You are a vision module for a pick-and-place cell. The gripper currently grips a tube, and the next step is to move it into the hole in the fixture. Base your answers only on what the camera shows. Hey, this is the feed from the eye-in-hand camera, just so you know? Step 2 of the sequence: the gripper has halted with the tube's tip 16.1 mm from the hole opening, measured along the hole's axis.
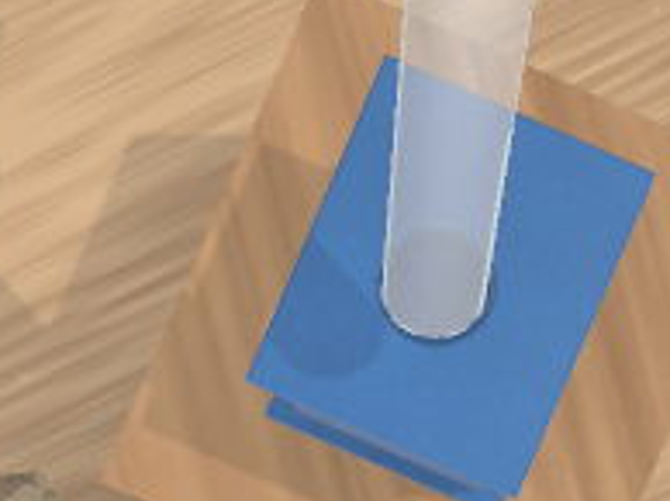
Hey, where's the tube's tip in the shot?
(432, 303)
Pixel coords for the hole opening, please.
(435, 284)
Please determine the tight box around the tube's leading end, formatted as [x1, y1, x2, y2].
[386, 270, 478, 337]
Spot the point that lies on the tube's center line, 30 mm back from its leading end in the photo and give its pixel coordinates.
(464, 34)
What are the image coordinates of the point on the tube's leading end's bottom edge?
(434, 337)
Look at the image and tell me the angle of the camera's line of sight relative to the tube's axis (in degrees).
45 degrees
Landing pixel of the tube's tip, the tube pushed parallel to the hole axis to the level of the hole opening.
(427, 337)
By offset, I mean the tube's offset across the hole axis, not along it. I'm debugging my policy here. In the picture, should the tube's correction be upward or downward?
Upward
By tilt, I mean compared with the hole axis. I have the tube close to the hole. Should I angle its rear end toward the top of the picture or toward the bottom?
Bottom
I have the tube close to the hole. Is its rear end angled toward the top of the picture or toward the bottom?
Top
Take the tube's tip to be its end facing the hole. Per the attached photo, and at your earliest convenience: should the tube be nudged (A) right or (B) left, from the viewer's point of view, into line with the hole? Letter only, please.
A
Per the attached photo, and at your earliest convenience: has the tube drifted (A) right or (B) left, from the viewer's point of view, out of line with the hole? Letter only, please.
B
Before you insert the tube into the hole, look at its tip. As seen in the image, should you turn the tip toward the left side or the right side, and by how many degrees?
The right side, 3 degrees
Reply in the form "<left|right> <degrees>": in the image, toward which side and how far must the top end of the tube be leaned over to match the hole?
left 3
